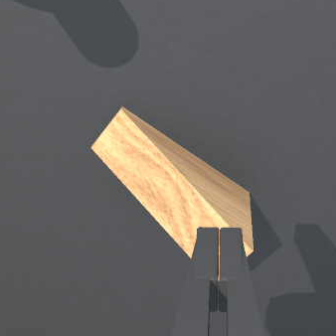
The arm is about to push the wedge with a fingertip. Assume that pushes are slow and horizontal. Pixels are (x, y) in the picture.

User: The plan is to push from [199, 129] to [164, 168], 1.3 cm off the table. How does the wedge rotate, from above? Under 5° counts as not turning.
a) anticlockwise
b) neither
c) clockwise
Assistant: a
